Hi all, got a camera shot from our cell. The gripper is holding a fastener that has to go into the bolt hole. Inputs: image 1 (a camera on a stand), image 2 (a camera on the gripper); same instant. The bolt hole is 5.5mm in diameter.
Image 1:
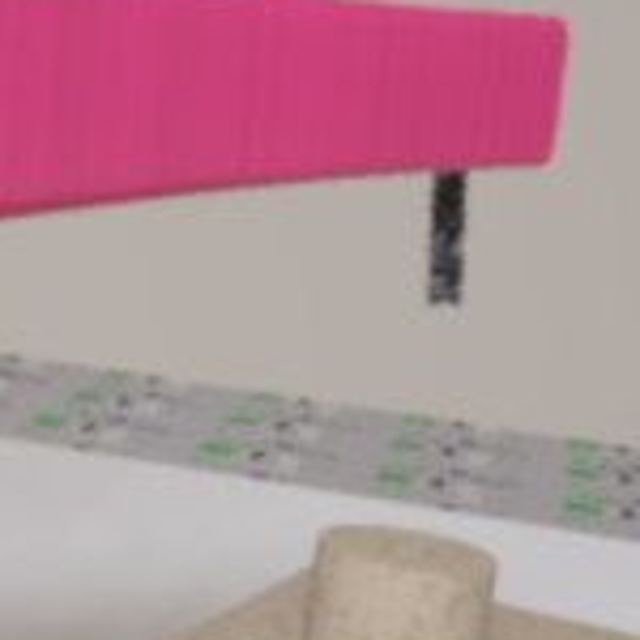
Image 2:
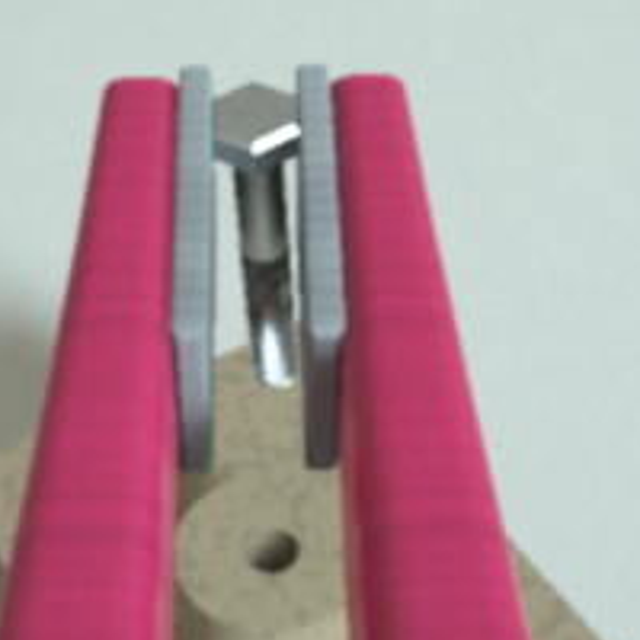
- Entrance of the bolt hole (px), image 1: (407, 548)
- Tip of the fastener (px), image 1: (444, 305)
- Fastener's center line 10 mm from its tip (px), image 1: (448, 209)
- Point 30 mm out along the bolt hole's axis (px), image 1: (450, 272)
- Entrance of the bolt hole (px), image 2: (271, 550)
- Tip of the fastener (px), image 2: (274, 369)
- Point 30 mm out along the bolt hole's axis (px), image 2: (271, 338)
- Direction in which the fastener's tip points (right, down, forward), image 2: [0.07, 0.73, 0.68]
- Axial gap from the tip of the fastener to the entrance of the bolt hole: 26.6 mm
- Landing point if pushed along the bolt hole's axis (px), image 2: (274, 554)
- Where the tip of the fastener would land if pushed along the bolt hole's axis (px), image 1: (405, 549)
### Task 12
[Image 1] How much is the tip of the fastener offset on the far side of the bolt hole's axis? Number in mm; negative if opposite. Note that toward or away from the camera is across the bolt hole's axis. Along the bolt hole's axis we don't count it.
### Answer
-0.5
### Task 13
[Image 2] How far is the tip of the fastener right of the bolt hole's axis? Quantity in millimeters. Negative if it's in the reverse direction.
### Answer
0.3
